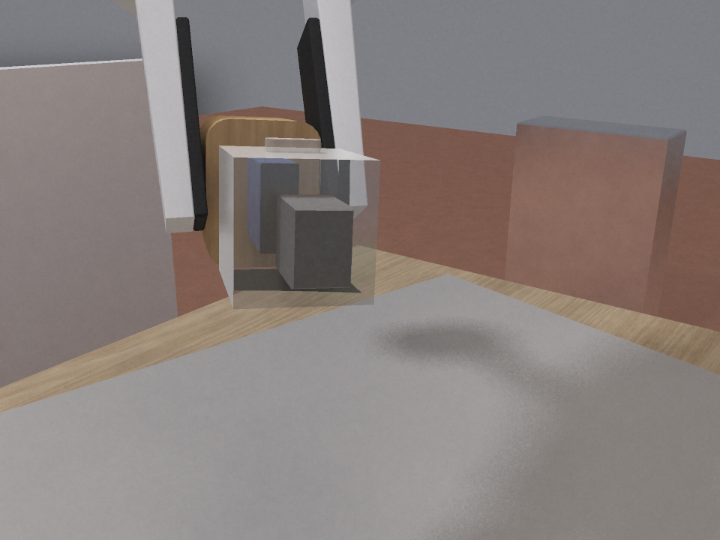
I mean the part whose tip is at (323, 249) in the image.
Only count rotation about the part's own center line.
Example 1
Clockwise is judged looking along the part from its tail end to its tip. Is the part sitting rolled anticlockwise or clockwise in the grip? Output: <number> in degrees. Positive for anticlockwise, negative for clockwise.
+4
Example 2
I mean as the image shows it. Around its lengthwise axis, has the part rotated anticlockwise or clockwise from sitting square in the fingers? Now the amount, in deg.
clockwise, 4°
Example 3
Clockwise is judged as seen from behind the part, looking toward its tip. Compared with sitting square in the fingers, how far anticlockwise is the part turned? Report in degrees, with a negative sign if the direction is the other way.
+4
